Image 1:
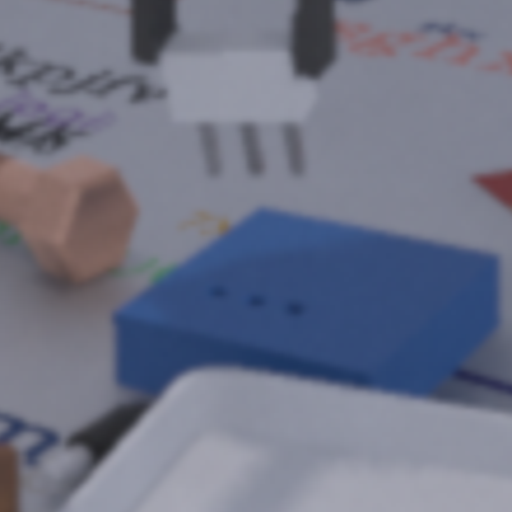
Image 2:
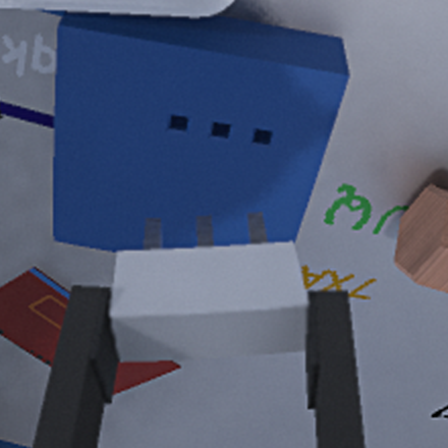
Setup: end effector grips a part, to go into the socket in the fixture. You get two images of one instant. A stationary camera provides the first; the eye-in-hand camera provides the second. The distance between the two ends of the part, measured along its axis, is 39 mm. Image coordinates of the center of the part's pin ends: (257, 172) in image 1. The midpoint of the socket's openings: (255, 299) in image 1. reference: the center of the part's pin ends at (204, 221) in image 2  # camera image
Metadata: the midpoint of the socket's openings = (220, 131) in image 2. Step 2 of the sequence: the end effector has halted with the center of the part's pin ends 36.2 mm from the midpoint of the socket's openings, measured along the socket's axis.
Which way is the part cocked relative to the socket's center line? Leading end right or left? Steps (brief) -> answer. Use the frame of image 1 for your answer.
Leading end at (257, 172)
30 mm back along its center line: (236, 72)
If it were straight, that would be at (254, 64)
The difference has a component of 17.3 px left
At about 3.71 px/mm, that's 17.3 / 3.71 = 4.7 mm
Its tail end leans asin(4.7 / 30) = 9° that way, so its leading end points right
So: Right
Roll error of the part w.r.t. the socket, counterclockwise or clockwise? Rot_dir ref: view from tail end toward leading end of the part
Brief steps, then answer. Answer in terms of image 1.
Across its leading end, its midline runs from (210, 172) to (305, 172)
Matched to the socket, that would run from (214, 167) to (302, 177)
So it's rolled about 11° counterclockwise
So: Counterclockwise
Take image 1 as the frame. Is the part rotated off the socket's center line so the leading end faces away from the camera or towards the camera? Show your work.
If it were straight, the part would be seen about 69° from end-on
It's seen about 62° from end-on
Its tail end leans 69 - 62 = 7° towards the camera, so its leading end points away from the camera
So: Away
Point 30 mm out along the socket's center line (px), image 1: (251, 193)
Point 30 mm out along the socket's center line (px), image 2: (214, 205)
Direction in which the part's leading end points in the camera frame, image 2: [-0.11, -0.36, 0.93]
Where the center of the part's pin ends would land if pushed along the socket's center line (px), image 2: (213, 130)
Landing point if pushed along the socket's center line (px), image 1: (261, 300)
